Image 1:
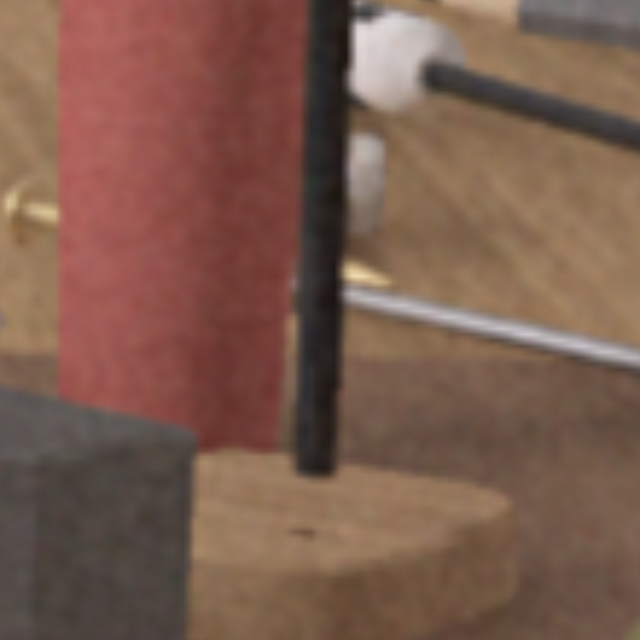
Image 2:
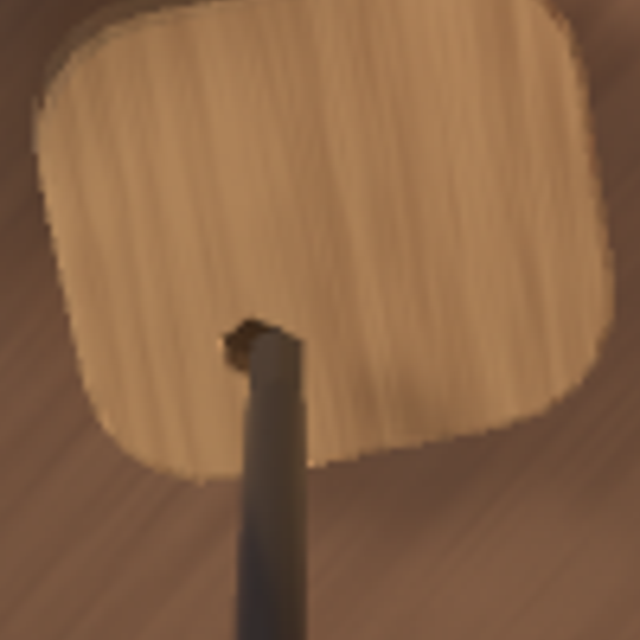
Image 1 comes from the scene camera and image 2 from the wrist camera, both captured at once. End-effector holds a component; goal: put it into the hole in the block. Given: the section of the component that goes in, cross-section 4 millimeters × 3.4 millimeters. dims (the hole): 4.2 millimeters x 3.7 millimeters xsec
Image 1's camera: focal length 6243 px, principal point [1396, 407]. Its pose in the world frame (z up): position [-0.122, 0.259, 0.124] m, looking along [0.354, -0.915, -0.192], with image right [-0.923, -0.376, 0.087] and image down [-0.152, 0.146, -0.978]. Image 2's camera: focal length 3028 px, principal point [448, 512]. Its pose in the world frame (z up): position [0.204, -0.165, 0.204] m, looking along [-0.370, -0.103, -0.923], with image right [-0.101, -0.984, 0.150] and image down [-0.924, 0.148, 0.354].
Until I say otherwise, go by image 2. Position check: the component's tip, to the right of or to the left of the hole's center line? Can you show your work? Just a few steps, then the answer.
Tip at [277, 353], hole at [253, 349]
Gap along the axis ≈ 4.5 mm
Pushed straight in, it lands at [270, 333]
Its miss has a component of 21.1 px right
Scale that way ≈ 14.74 px/mm
Offset = 21.1 / 14.74 = 1.4 mm
=> Right
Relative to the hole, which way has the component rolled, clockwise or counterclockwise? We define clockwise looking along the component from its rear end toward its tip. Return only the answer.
Clockwise
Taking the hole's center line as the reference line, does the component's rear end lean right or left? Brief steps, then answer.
Tip at [277, 353]
30 mm back along its center line: [272, 540]
If it were straight, that would be at [328, 513]
The difference has a component of 61.7 px left
At about 17.44 px/mm, that's 61.7 / 17.44 = 3.5 mm
Its rear end leans asin(3.5 / 30) = 7° that way, so its tip points right
=> Left
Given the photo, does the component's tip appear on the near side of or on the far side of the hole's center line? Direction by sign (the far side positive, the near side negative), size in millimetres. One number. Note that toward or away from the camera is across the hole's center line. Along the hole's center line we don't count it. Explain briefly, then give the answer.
Image 2: tip at [277, 353], hole at [253, 349]
Image 1: tip at [316, 474], hole at [314, 531]
Let g be the gap along the axis, d the offset away from image 2's camera, and s the offset to the right in image 2
s ≈ 1.4 mm
In image 2 it looks 0.7 mm out along the axis: 0.32 g + 0.95 d - 0.01 s = 0.7
In image 1 it looks 4.7 mm out along the axis: 0.97 g - 0.08 d + 0.21 s = 4.7
Solving: g = 4.5 mm, d = -0.8 mm
=> -0.8
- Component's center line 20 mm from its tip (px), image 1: [323, 241]
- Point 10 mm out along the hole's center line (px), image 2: [267, 395]
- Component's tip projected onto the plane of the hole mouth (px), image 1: [313, 527]
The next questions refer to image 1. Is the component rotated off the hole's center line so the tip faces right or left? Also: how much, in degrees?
1° right
